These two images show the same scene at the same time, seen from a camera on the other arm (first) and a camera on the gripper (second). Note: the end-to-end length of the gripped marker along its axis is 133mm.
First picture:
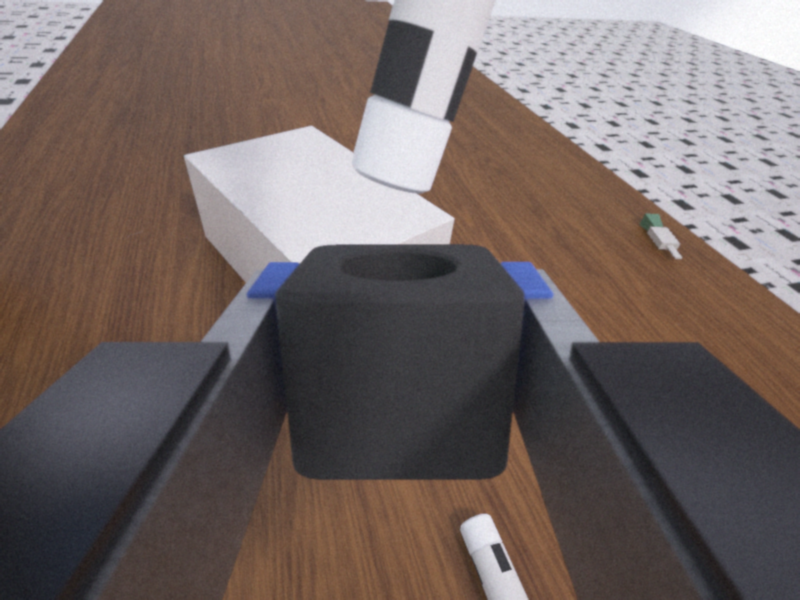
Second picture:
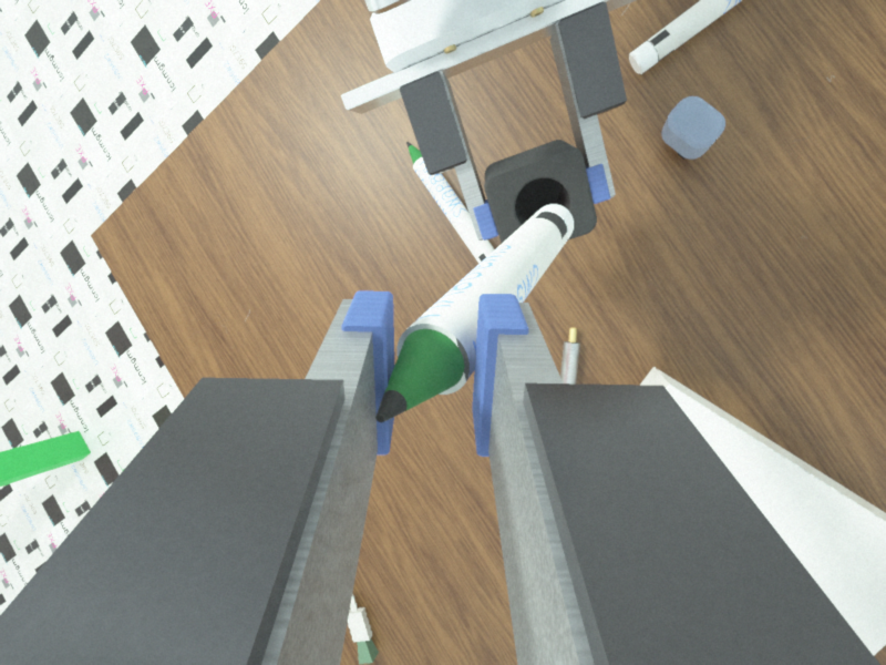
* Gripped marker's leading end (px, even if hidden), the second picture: [553, 224]
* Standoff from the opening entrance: 14.8 mm
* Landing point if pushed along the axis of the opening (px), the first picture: [390, 256]
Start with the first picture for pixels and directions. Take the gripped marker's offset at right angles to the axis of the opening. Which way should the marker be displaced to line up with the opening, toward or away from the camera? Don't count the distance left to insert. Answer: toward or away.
toward
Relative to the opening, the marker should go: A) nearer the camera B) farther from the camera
A
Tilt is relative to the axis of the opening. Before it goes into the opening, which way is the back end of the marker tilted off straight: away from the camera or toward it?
The back end is tilted 6.0° toward the camera.
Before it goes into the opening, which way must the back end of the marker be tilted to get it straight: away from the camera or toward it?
The back end must be tilted 6.0° away from the camera.
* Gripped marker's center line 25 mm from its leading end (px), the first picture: [434, 33]
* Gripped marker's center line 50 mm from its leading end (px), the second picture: [519, 263]
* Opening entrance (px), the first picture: [398, 262]
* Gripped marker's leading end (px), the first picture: [389, 180]
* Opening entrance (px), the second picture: [542, 206]
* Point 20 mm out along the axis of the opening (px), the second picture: [548, 217]
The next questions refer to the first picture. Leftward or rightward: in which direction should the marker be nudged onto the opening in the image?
Rightward
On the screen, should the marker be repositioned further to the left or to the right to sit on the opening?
It should be repositioned further to the right.
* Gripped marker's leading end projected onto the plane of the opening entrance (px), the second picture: [549, 215]
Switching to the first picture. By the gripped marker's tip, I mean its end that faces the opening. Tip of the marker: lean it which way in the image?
Right
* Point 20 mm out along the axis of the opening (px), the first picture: [398, 151]
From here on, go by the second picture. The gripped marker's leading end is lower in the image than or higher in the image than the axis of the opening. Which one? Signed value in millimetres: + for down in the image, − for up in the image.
3.8
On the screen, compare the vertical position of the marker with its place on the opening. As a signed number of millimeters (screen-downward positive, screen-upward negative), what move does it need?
-3.8 mm
